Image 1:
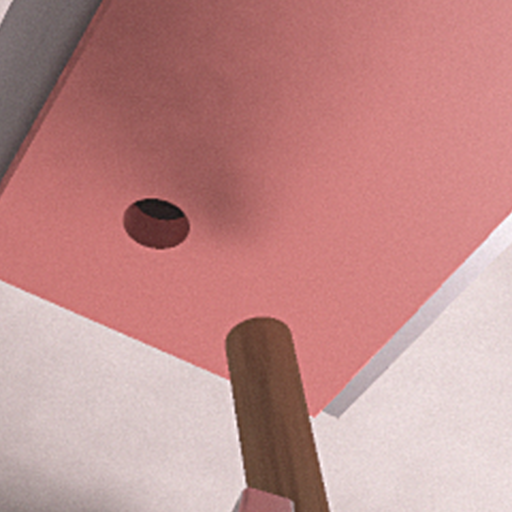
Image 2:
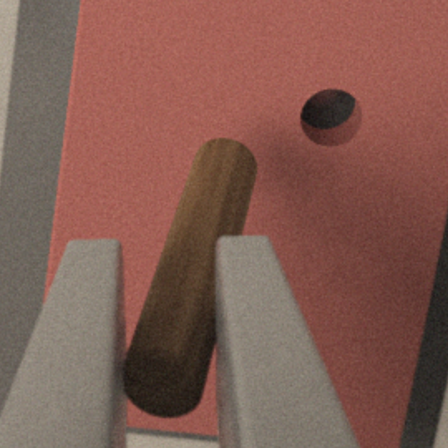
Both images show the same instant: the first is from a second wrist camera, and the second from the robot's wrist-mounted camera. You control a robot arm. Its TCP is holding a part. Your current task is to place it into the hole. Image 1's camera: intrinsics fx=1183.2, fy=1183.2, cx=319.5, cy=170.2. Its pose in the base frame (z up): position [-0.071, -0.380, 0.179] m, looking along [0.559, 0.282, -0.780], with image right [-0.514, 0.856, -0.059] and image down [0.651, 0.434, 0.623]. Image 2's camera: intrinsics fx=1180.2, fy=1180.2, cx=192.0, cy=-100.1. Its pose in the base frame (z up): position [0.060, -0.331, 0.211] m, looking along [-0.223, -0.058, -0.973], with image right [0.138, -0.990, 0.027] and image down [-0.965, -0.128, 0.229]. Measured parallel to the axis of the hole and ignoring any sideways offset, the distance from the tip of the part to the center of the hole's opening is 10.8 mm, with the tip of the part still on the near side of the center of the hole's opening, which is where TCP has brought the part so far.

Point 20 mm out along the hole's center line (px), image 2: (360,203)
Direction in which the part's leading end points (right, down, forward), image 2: [0.18, -0.32, 0.93]
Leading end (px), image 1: (257,337)
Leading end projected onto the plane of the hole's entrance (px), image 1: (268,261)
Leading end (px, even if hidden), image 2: (226,163)
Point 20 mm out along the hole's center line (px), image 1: (118,371)
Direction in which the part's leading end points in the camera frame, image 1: [-0.17, -0.61, 0.78]
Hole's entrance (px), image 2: (331,117)
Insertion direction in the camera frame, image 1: [0.06, -0.62, 0.78]

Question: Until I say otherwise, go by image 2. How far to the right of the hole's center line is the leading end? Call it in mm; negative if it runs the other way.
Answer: -12

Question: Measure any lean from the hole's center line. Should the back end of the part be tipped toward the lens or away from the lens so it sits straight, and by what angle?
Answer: Toward the lens, 2.9°

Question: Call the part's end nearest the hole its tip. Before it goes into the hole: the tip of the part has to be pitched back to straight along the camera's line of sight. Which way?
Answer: Away from the lens
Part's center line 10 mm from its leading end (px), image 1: (272,415)
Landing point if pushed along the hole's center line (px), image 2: (221,120)

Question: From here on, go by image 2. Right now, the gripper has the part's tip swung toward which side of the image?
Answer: Right

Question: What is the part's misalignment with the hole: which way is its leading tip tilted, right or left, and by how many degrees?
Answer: Right, 13.0 degrees
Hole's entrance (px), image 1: (156,224)
